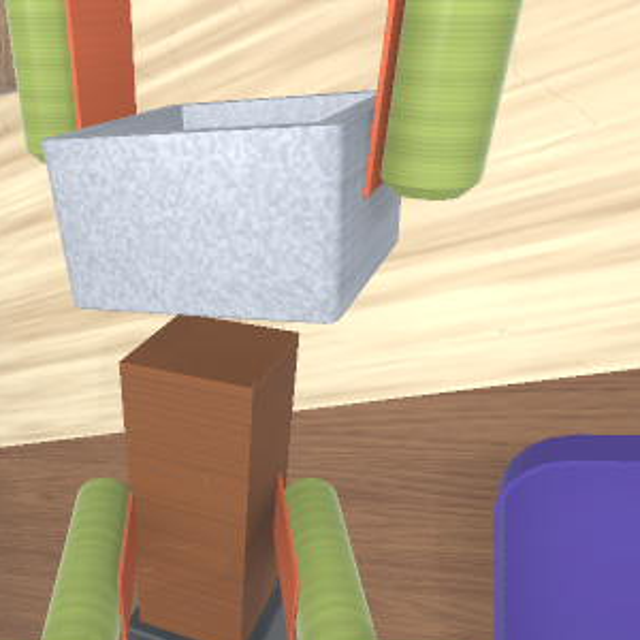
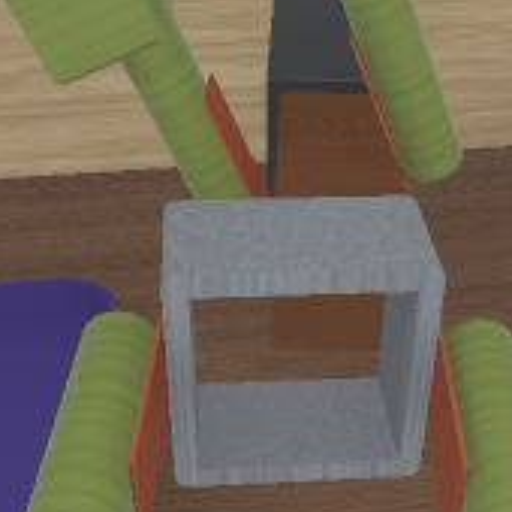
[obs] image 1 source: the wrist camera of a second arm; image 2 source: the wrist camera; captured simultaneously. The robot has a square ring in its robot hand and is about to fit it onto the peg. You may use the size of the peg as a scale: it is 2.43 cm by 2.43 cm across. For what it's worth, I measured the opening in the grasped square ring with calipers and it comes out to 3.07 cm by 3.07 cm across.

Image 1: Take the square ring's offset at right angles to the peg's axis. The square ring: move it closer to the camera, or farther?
Farther

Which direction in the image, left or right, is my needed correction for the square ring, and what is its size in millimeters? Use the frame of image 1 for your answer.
Left, 5.0 mm

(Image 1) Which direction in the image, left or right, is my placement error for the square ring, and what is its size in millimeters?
Right, 5.0 mm

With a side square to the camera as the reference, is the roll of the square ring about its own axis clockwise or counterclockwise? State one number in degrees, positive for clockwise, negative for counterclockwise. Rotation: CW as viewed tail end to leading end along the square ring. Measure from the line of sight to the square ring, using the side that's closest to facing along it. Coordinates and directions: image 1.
22

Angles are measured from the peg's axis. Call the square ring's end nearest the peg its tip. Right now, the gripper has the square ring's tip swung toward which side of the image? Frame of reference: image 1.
Right

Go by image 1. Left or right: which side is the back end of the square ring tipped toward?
Left

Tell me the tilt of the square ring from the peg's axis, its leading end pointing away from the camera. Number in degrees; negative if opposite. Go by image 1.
-2

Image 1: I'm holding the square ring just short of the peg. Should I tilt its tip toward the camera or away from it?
Away from the camera.

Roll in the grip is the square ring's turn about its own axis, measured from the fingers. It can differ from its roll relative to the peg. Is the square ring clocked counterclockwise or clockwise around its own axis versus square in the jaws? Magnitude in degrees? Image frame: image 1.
0°
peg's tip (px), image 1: (212, 346)
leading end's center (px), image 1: (245, 272)
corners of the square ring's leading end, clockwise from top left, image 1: (69, 308), (185, 238), (400, 241), (337, 325)
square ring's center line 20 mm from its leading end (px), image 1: (237, 117)
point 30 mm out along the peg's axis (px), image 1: (214, 158)
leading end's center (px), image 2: (289, 304)
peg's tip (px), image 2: (340, 295)
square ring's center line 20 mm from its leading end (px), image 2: (301, 383)
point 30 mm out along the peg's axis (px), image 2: (345, 403)
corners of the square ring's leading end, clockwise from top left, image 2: (162, 200), (418, 194), (396, 392), (177, 401)
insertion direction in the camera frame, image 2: [0.01, -0.62, 0.78]
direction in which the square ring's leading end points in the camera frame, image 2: [-0.09, -0.62, 0.78]
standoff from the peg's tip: 16.8 mm
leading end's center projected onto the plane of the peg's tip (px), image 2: (290, 250)
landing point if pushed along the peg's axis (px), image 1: (241, 376)
